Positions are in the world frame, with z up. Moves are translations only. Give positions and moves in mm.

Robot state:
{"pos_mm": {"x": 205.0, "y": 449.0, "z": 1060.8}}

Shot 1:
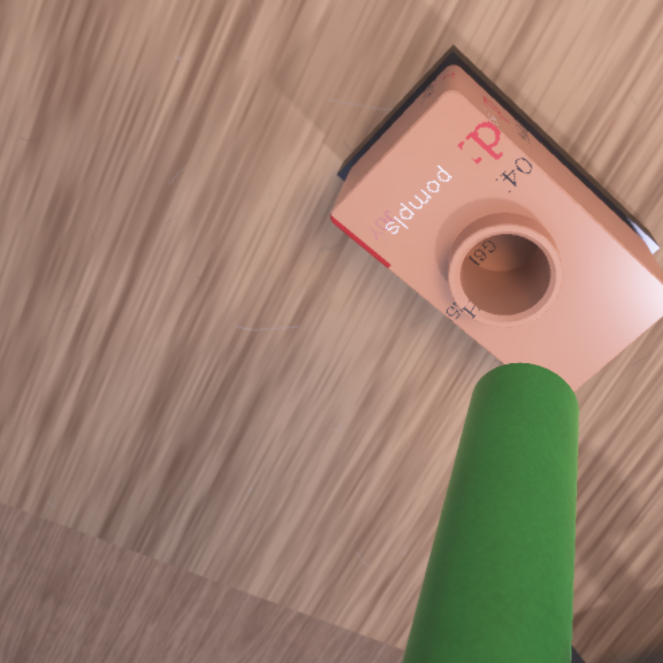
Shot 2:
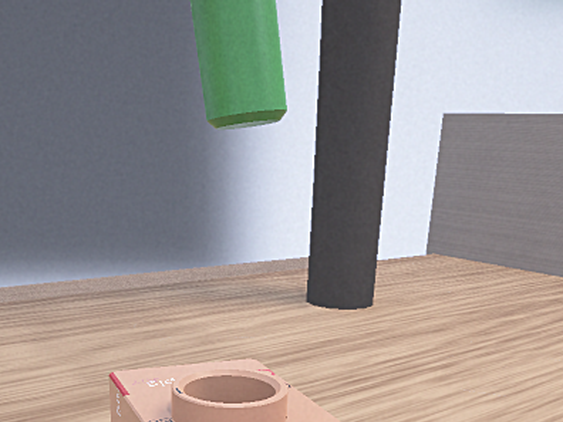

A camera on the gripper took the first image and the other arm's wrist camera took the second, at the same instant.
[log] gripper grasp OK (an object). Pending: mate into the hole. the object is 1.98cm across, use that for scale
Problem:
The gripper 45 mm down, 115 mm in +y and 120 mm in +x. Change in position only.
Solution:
{"x": 120.0, "y": 115.0, "z": -45.0}
